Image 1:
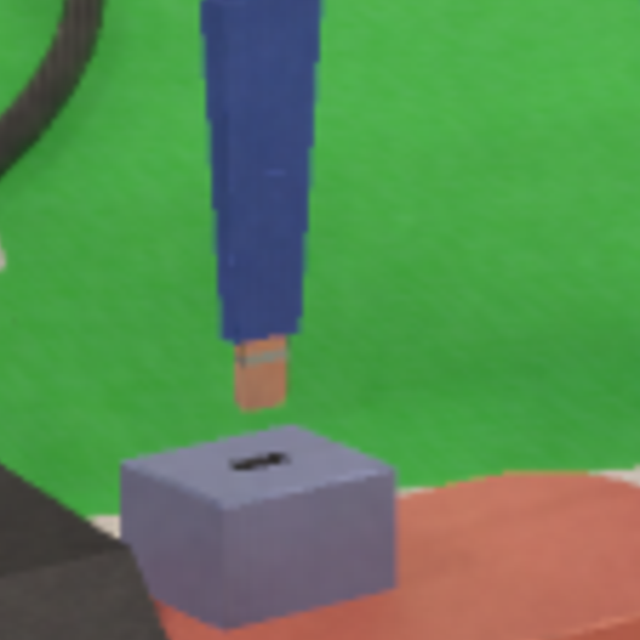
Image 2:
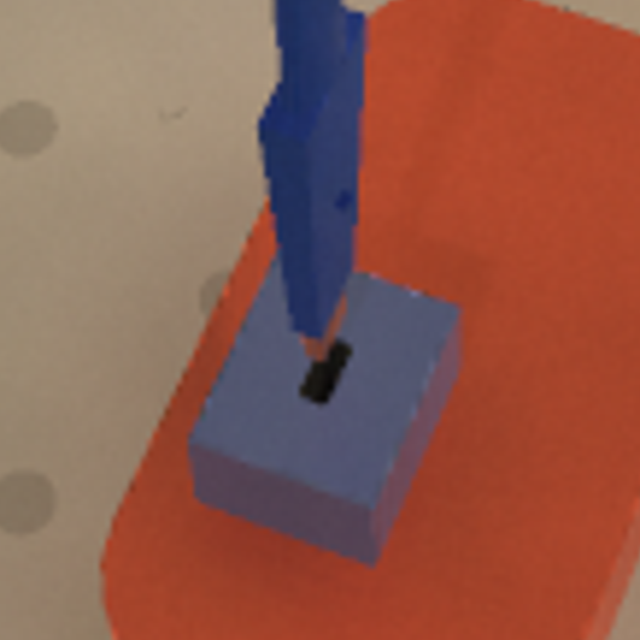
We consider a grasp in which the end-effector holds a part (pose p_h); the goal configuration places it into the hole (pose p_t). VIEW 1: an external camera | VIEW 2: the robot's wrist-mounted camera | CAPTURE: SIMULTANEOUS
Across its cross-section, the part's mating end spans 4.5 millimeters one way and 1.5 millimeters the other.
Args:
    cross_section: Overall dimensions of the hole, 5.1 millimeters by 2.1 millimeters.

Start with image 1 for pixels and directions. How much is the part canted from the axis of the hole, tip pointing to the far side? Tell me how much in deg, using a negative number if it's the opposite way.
0
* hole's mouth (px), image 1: (259, 462)
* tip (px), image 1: (260, 406)
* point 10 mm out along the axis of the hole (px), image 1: (259, 347)
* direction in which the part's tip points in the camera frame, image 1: [-0.04, 0.95, 0.30]
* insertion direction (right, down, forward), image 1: [-0.04, 0.95, 0.31]
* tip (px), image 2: (325, 338)
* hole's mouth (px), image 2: (325, 370)
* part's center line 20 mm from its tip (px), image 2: (318, 195)
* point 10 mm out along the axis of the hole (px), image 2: (322, 305)
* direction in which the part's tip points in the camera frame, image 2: [0.03, 0.53, 0.85]
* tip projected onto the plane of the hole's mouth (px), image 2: (326, 368)
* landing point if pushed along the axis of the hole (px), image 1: (260, 461)
